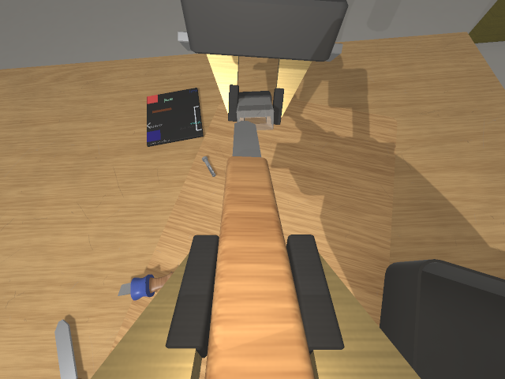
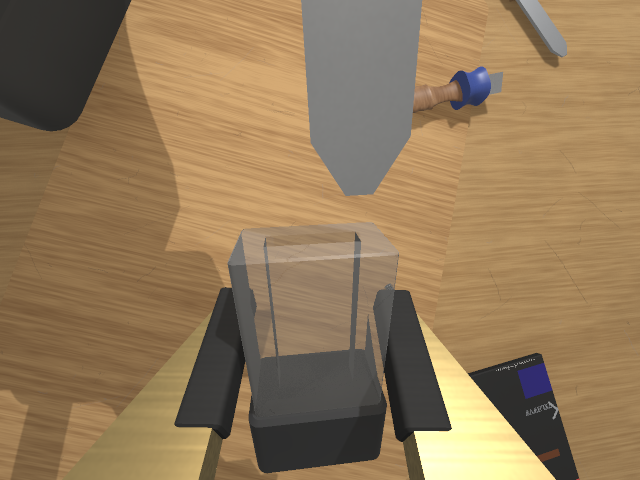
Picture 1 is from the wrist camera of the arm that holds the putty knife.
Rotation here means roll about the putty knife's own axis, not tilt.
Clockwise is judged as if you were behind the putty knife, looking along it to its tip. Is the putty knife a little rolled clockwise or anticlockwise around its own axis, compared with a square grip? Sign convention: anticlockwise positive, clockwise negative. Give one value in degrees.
-5
